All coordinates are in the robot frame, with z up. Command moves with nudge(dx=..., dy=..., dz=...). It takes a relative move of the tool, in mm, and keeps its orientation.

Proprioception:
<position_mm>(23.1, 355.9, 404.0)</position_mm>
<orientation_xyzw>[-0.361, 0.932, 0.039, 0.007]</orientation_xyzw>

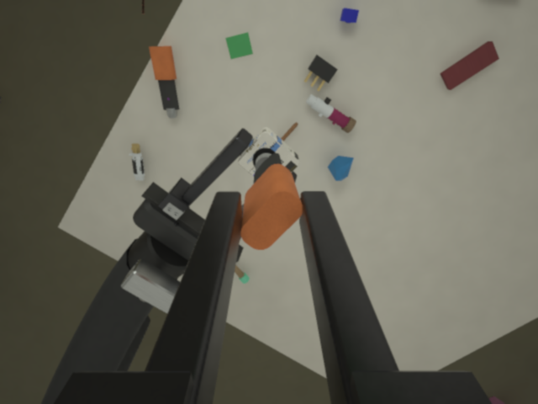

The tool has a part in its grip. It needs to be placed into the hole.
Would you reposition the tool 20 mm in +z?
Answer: nudge(dx=0.0, dy=0.0, dz=20.0)
